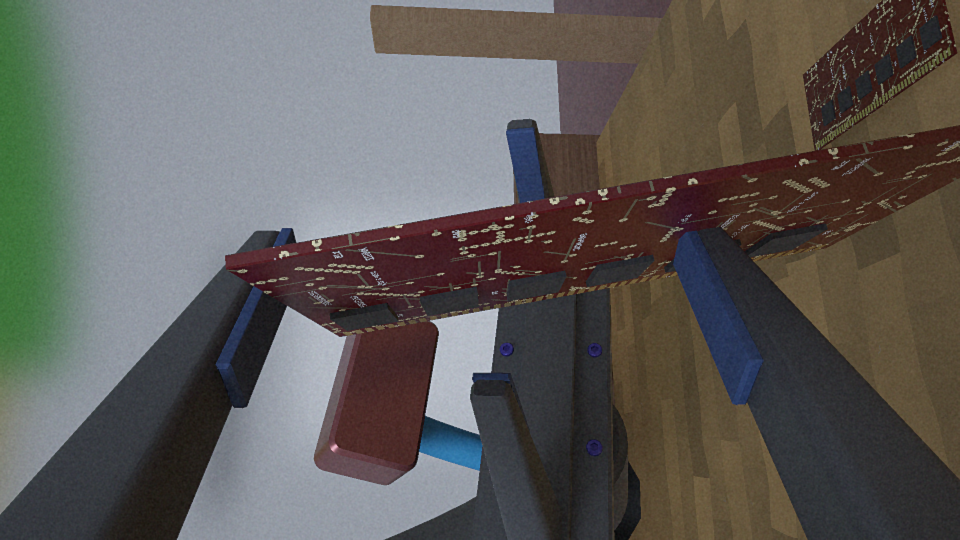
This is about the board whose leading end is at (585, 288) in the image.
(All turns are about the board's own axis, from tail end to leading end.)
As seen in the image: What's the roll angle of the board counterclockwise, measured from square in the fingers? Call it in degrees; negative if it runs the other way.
10.0

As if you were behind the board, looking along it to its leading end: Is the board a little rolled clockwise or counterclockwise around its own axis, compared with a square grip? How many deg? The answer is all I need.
10.0° counterclockwise

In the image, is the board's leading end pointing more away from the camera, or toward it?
away
